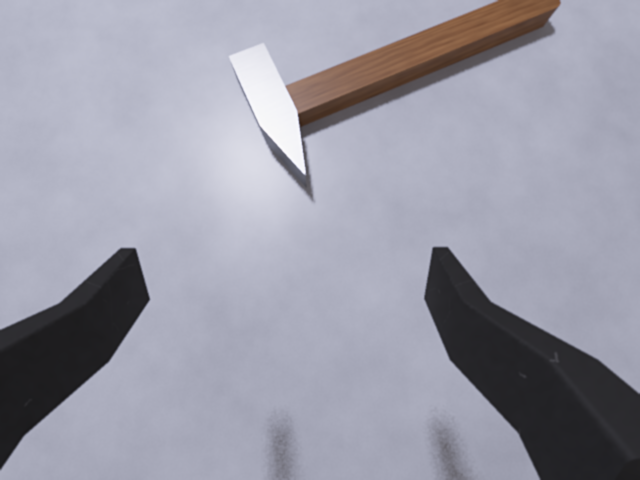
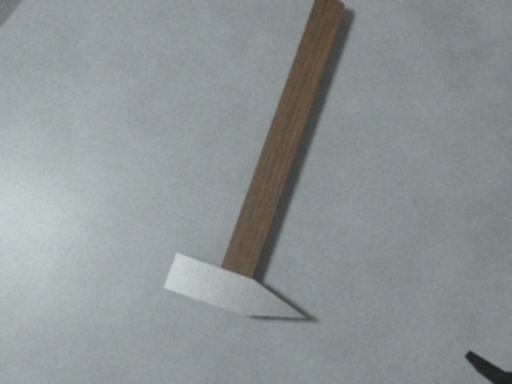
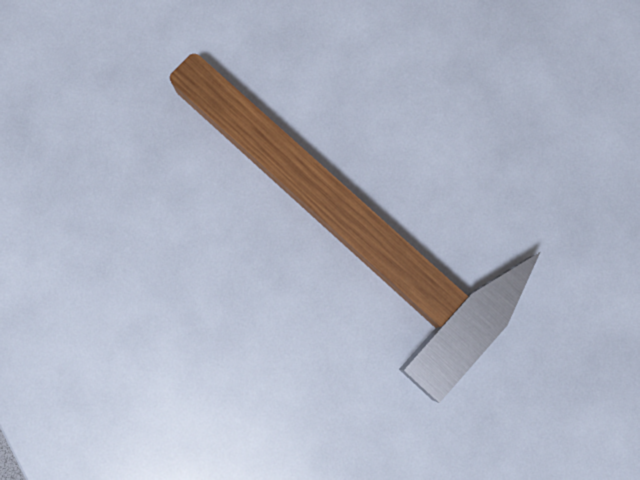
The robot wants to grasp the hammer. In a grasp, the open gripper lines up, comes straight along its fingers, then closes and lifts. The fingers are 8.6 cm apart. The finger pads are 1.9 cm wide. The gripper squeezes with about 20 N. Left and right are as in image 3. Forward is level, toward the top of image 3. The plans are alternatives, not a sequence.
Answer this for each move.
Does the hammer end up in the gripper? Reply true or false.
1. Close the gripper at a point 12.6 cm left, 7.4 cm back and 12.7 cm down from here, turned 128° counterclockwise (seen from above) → true
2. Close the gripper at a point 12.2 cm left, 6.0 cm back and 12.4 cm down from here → false
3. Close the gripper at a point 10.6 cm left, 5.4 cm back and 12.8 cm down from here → true
